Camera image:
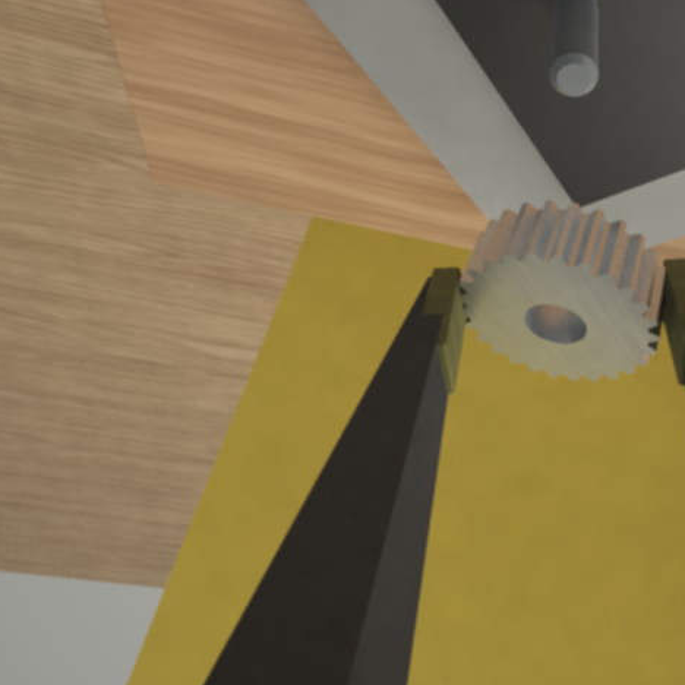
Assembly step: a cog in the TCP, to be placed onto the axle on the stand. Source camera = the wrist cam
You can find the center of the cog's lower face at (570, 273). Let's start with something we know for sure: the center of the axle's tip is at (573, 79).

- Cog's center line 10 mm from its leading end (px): (559, 309)
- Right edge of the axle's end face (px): (590, 79)
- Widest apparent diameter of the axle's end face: 34 px
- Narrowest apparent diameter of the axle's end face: 30 px
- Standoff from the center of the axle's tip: 60.0 mm
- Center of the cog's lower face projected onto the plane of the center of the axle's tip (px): (574, 112)
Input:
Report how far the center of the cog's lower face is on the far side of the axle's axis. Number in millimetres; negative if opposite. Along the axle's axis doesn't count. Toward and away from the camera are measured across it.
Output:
10.2
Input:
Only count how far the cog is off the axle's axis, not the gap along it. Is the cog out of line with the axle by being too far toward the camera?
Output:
No
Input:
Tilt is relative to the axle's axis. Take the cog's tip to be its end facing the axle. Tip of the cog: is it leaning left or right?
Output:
Right.
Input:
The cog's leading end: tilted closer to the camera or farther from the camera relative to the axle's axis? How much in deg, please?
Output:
1° closer
